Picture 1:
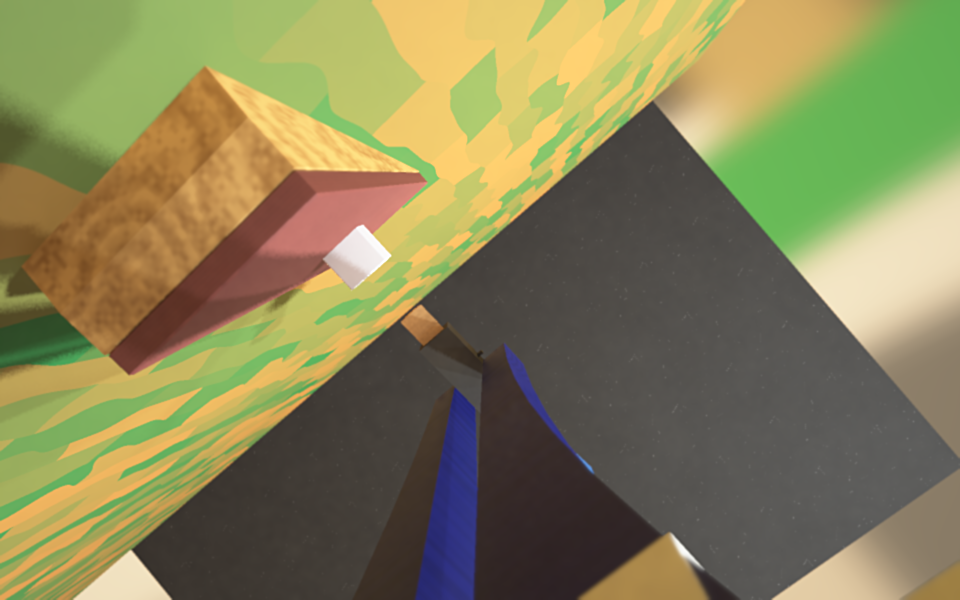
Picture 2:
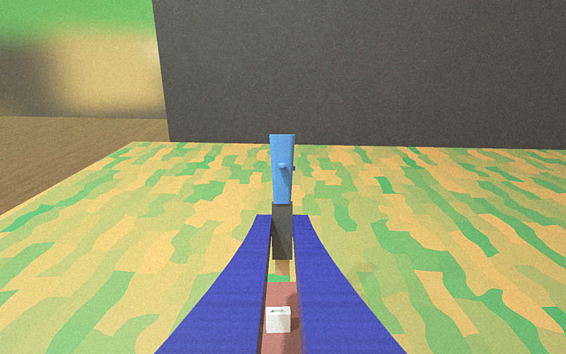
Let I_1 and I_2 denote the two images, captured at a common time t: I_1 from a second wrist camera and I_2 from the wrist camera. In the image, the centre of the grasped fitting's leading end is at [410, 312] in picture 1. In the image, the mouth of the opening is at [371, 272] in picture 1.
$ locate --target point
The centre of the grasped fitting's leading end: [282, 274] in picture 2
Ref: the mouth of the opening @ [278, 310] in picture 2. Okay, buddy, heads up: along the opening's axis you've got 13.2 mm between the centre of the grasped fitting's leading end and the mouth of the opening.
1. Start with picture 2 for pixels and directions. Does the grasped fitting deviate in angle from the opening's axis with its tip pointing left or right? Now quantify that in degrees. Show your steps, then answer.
Tip at [282, 274]
50 mm back along its center line: [282, 167]
If it were straight, that would be at [283, 169]
The difference has a component of 0.8 px left
At about 2.3 px/mm, that's 0.8 / 2.3 = 0.3 mm
Its back end leans asin(0.3 / 50) = 0° that way
Answer: 0 deg
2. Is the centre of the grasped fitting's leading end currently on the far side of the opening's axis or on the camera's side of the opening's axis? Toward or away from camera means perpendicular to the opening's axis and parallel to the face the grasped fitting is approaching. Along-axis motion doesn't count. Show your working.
Picture 2: tip at [282, 274], opening at [278, 310]
Picture 1: tip at [410, 312], opening at [371, 272]
Let g be the gap along the axis, d the offset away from picture 2's camera, and s the offset to the right in picture 2
s ≈ 1.7 mm
In picture 2 it looks 15.3 mm out along the axis: 0.8 g + 0.6 d = 15.3
In picture 1 it looks 13.4 mm out along the axis: 1.0 g + 0.03 d + 0.01 s = 13.4
Solving: g = 13.1 mm, d = 8.0 mm
Answer: Far side
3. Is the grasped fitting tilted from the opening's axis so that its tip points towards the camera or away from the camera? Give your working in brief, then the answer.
If it were straight, the grasped fitting would be seen about 59° from end-on
It's seen about 64° from end-on
Its back end leans 64 - 59 = 5° away from the camera, so its tip points towards the camera
Answer: Towards
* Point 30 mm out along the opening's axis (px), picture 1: [460, 368]
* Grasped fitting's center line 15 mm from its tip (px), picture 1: [452, 355]
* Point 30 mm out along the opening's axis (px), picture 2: [278, 248]
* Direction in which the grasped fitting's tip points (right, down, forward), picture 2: [0.00, 0.99, 0.15]
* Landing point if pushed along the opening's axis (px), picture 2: [282, 299]
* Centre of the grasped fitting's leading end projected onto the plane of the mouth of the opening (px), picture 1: [373, 272]
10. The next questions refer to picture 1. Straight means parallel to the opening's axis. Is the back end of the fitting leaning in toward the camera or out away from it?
away
